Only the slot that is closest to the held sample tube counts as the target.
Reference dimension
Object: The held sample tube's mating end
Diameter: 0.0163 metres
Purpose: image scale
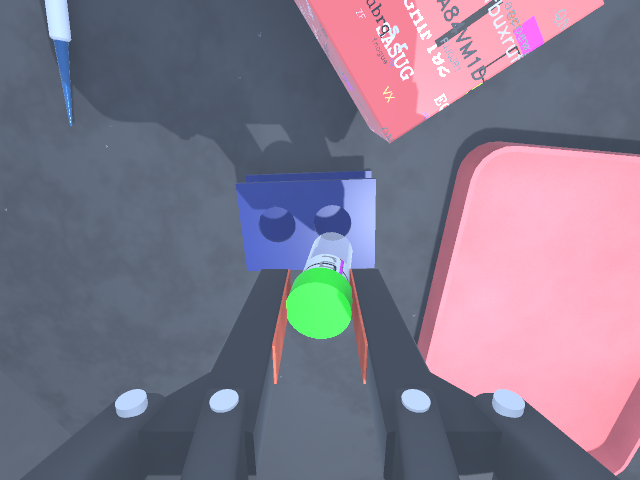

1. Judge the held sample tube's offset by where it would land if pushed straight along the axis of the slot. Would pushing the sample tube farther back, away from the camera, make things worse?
Yes

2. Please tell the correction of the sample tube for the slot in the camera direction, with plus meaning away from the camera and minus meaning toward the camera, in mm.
-3.6 mm

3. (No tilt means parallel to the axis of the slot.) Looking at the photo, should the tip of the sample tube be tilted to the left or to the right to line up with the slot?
To the left.

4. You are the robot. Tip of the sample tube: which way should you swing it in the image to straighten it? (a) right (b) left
b

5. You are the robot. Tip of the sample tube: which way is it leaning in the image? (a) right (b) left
a

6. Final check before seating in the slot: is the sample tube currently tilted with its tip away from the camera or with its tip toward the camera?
It is tilted with its tip 2° toward the camera.

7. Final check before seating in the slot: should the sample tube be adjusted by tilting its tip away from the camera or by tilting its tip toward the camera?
It should be adjusted by tilting its tip 2° away from the camera.
